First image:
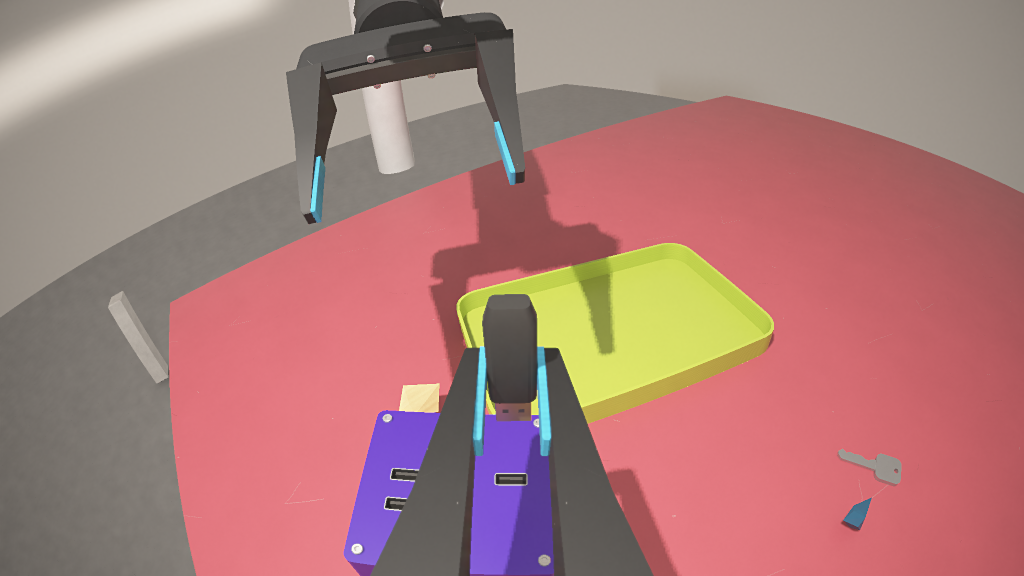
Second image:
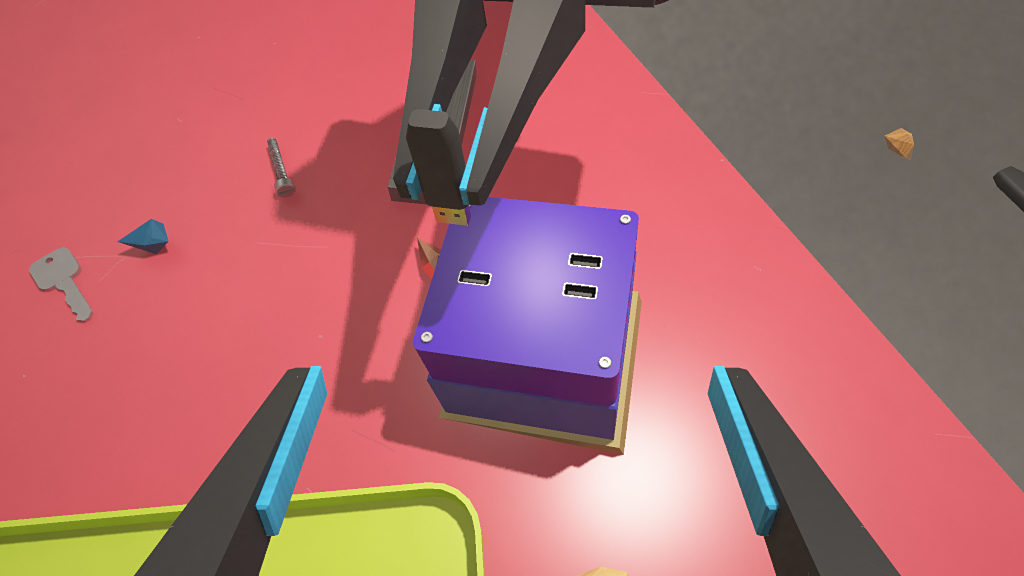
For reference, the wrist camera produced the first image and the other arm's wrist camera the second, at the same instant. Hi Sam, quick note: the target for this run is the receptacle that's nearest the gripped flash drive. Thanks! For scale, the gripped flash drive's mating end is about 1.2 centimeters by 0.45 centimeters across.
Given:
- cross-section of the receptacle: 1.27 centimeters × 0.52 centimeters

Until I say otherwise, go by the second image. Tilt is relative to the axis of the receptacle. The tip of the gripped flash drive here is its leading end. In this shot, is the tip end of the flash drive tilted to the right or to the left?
It's tilted to the left.

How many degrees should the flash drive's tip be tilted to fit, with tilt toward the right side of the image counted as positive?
2°

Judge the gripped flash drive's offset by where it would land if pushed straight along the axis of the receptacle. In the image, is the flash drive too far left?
Yes
